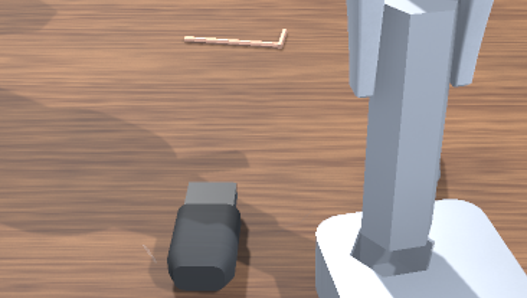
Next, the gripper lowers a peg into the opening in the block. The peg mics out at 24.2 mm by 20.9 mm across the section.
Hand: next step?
It's lined up and straight, so guide it straight in.

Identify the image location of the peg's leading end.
(396, 228)

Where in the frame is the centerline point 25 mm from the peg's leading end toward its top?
(402, 163)

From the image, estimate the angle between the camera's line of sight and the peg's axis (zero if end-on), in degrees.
52

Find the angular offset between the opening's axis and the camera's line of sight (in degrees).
50

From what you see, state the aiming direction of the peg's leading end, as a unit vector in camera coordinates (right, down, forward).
[-0.02, 0.79, 0.61]

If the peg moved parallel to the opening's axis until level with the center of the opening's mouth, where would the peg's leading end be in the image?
(395, 247)
